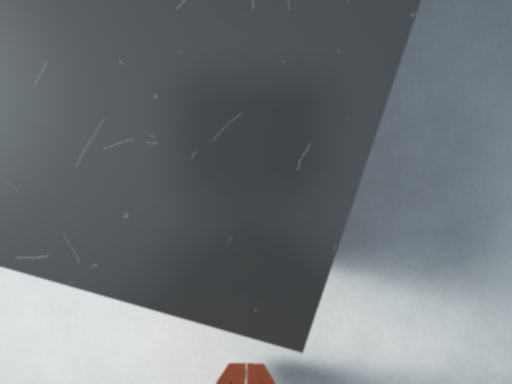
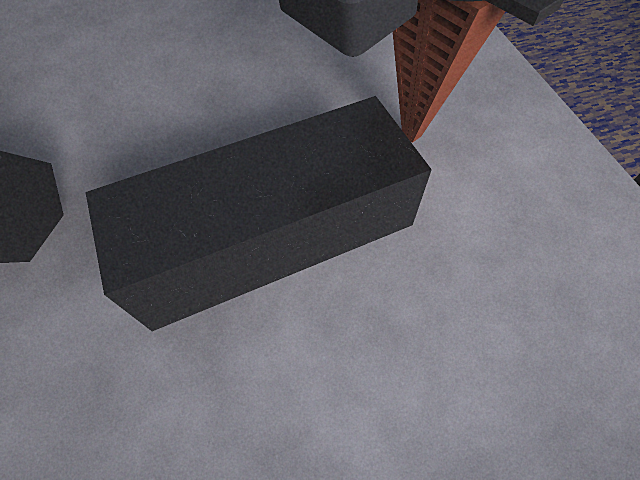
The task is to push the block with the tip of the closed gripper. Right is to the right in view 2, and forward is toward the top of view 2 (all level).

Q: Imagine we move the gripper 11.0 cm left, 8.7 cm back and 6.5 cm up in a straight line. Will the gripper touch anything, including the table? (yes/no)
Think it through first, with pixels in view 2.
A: Path of the gripper's tip: (411, 135) to (209, 178)
Height above the table: 0.7 cm to 7.2 cm
After 2.7 cm, a finger hits the block at (375, 95).
Answer: yes
